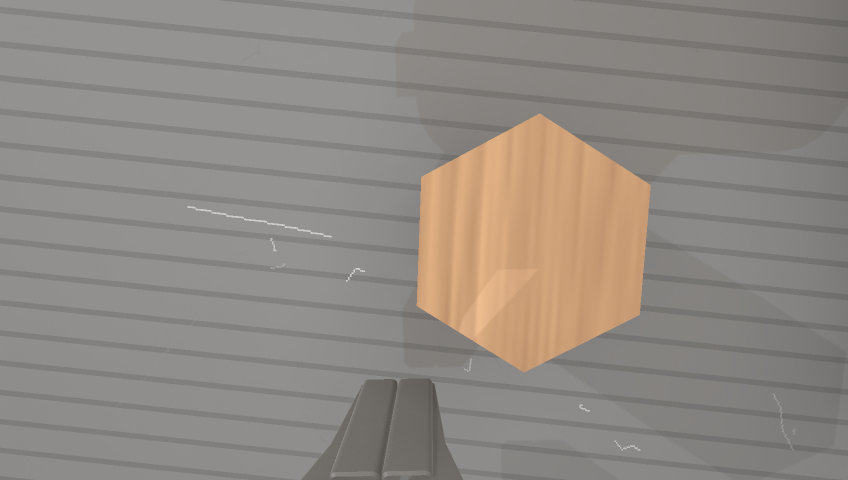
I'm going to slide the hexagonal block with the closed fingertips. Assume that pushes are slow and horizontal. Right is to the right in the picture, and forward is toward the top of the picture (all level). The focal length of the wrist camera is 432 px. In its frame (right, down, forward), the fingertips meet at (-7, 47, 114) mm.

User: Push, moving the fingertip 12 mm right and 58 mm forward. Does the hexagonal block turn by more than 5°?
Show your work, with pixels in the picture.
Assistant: The push goes from (399, 416) to (444, 194).
In the picture, it goes mostly up.
The center of mass is at (512, 237).
The push's line passes left of the center of mass.
Pushing up, left of the center of mass, turns it clockwise.
Answer: Yes
